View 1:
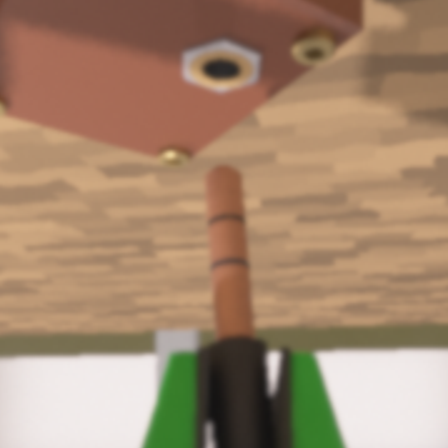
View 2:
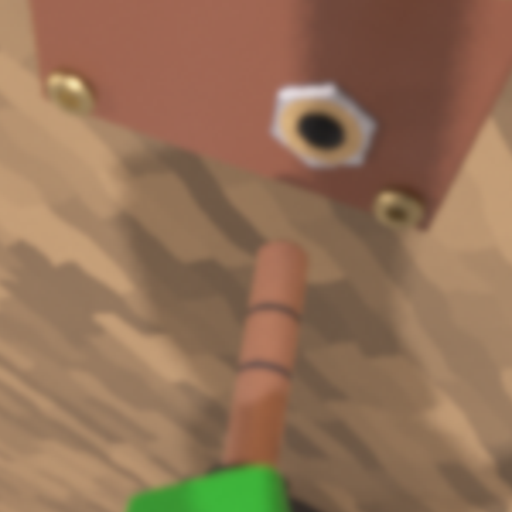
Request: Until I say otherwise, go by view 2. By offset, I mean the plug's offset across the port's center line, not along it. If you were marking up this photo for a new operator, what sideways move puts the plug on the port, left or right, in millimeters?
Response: Left, 1 mm
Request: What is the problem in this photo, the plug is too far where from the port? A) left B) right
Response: B
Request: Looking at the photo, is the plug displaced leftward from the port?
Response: No
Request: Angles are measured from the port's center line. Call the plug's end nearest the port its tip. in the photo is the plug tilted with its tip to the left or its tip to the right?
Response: left
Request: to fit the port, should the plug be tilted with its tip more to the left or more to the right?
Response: right
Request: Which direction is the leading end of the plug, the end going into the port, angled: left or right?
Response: left
